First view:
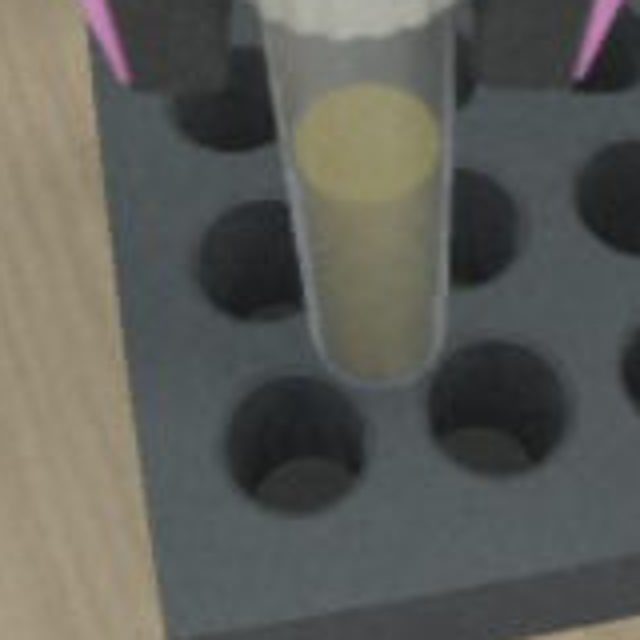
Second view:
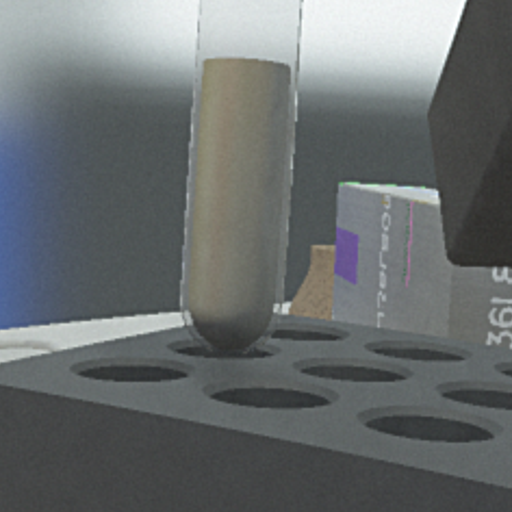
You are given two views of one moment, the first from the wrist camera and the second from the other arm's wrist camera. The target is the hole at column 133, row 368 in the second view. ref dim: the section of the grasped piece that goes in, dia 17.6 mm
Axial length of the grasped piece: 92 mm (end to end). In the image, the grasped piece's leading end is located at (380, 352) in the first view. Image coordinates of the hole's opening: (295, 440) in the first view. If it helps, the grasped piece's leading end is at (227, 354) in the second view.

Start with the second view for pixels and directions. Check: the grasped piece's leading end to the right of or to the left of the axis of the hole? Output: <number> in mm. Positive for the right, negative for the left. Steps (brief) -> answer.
Lower end at (227, 354), hole at (133, 368)
Gap along the axis ≈ 3.2 mm
Pushed straight in, it lands at (227, 371)
Its miss has a component of 93.9 px to the right
Scale that way ≈ 5.74 px/mm
Offset = 93.9 / 5.74 = 16.4 mm
Answer: +16.4

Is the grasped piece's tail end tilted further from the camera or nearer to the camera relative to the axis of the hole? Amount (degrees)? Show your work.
If it were straight, the grasped piece would be seen about 80° from end-on
It's seen about 84° from end-on
Its tail end leans 84 - 80 = 4° further from the camera, so its lower end points nearer to the camera
Answer: further, 4°

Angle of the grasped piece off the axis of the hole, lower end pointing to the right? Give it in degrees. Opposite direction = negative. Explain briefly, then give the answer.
Lower end at (227, 354)
50 mm back along its center line: (246, 67)
If it were straight, that would be at (236, 65)
The difference has a component of 11.3 px to the right
At about 5.94 px/mm, that's 11.3 / 5.94 = 1.9 mm
Its tail end leans asin(1.9 / 50) = 2° that way, so its lower end points to the left
Answer: -2
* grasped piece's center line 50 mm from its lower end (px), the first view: (367, 144)
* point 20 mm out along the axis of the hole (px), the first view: (285, 391)
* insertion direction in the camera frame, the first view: [0.02, 0.30, 0.95]
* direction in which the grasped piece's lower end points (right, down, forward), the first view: [0.04, 0.37, 0.93]
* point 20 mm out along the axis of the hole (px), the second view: (135, 255)
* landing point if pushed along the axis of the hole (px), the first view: (380, 360)

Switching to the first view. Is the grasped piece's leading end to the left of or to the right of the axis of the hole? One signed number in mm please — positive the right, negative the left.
+12.7

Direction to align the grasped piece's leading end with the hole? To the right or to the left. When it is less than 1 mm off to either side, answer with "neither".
left
